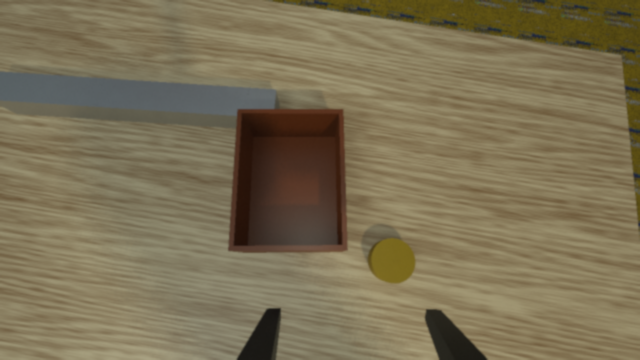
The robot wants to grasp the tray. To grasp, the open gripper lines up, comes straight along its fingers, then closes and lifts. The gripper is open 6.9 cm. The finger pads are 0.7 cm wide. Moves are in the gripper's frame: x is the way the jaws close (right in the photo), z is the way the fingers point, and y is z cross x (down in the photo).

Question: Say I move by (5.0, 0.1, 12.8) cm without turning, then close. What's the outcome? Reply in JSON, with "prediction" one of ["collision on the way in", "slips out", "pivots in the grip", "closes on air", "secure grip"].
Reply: {"prediction": "collision on the way in"}
